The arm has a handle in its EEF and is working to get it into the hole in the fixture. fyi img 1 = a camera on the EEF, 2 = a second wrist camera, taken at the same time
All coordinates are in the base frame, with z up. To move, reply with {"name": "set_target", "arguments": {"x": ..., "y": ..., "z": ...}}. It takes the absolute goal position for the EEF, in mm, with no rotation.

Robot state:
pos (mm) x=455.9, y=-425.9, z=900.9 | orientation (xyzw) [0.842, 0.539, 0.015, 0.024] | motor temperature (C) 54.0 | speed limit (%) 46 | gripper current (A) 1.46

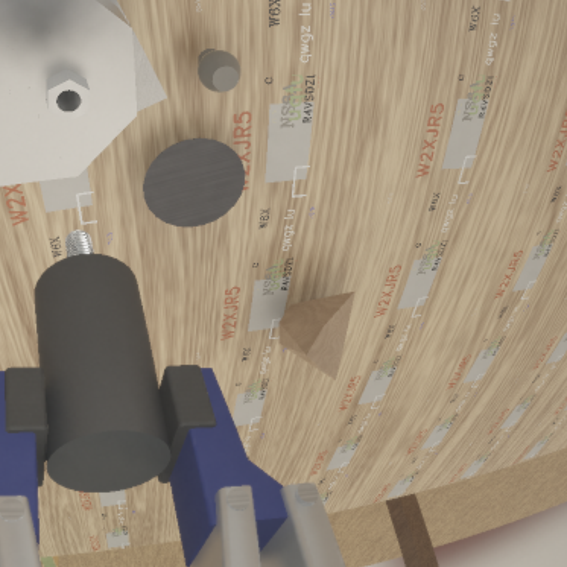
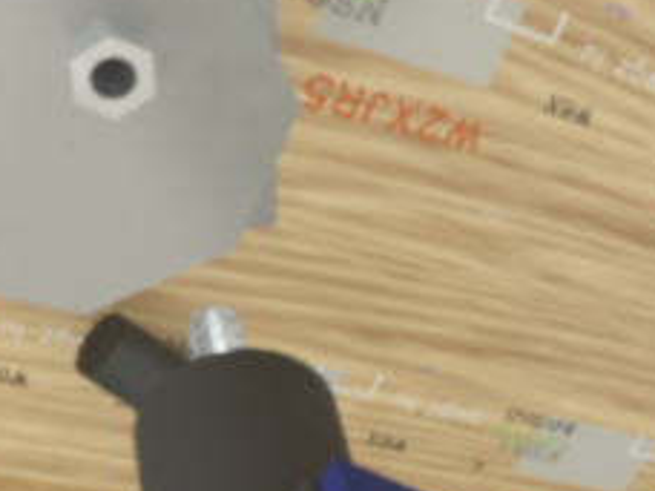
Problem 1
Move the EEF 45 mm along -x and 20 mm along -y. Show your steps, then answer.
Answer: Now at x=455.9, y=-425.9, z=900.9
Move by x=-45.0, y=-20.0, z=0.0
x: 455.9 - 45.0 = 410.9
y: -425.9 - 20.0 = -445.9
z: 900.9 + 0.0 = 900.9
Answer: {"name": "set_target", "arguments": {"x": 410.9, "y": -445.9, "z": 900.9}}
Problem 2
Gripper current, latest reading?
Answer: 1.46 A
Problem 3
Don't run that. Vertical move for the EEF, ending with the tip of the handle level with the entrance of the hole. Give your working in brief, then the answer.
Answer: Now at x=455.9, y=-425.9, z=900.9
Move by x=0.0, y=0.0, z=-69.9
x: 455.9 + 0.0 = 455.9
y: -425.9 + 0.0 = -425.9
z: 900.9 - 69.9 = 831.0
Answer: {"name": "set_target", "arguments": {"x": 455.9, "y": -425.9, "z": 831.0}}
